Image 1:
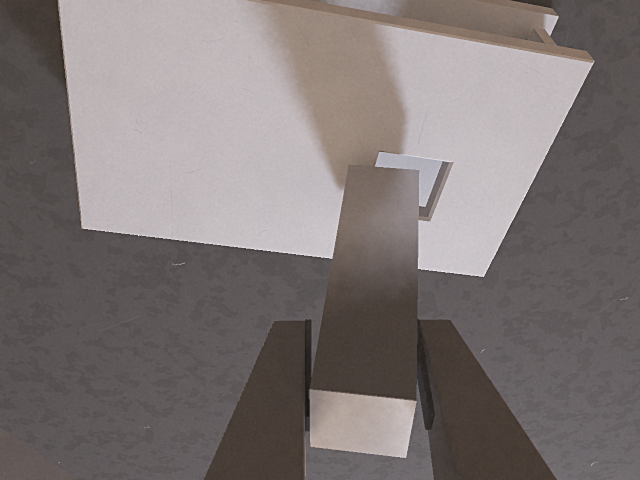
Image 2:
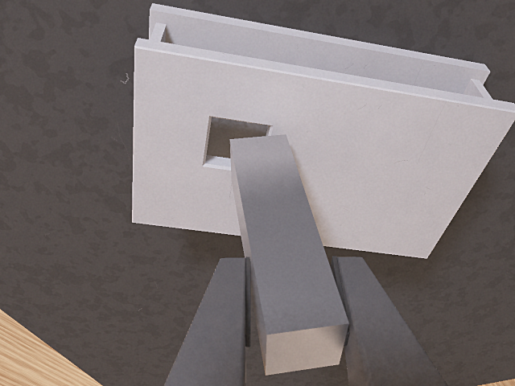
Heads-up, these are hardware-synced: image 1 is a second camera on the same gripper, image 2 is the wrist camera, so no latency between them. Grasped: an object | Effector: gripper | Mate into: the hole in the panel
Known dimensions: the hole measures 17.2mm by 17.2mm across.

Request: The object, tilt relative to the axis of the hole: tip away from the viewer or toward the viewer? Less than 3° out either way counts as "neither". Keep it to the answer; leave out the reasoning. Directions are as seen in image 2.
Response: neither

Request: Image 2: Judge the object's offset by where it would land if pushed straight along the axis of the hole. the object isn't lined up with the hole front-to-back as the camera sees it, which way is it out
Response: back, away from the camera

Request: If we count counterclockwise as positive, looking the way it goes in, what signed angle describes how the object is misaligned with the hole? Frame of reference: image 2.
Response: 10°

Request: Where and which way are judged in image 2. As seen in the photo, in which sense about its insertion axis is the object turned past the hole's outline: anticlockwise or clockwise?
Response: anticlockwise

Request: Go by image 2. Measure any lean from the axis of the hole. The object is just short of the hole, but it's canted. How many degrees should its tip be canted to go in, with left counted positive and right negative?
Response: -9°

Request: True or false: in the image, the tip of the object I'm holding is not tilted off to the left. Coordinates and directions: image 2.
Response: False
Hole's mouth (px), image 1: (405, 187)
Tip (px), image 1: (381, 195)
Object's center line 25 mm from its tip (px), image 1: (374, 266)
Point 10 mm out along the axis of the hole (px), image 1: (410, 213)
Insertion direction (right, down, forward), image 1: [-0.03, -0.67, 0.74]
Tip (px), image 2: (257, 159)
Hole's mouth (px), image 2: (236, 146)
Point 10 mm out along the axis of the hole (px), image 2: (235, 167)
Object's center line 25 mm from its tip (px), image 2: (272, 219)
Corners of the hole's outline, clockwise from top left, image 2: (211, 118), (270, 127), (259, 172), (204, 164)
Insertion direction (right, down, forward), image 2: [-0.01, -0.67, 0.74]
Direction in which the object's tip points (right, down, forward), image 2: [-0.16, -0.68, 0.71]
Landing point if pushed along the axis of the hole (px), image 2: (257, 149)
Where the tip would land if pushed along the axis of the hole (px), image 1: (379, 184)

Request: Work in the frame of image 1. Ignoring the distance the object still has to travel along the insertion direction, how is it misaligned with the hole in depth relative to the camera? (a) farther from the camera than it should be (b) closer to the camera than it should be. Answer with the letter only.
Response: b

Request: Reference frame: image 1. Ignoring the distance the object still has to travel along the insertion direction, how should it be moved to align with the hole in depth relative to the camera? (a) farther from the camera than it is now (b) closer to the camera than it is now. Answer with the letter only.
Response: a
